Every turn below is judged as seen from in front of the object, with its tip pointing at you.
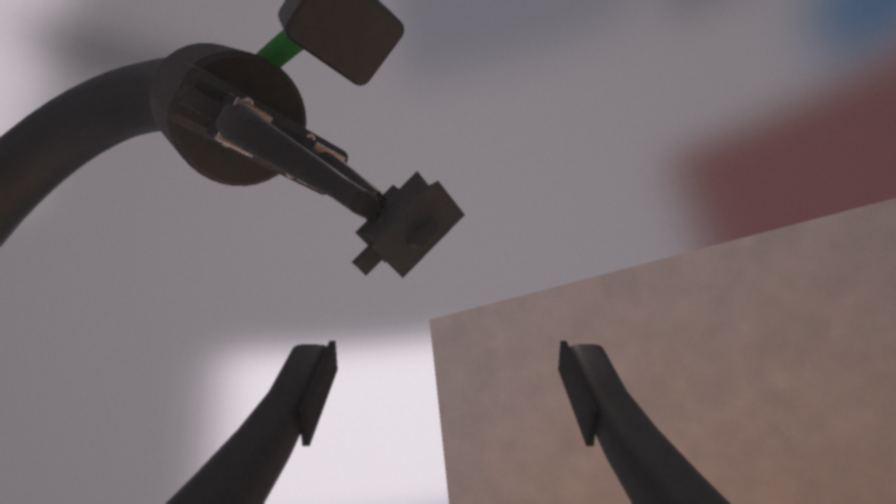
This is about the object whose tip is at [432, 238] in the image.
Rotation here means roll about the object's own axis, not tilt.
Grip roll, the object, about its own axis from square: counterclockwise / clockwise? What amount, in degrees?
clockwise, 18 degrees
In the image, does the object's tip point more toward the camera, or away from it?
toward
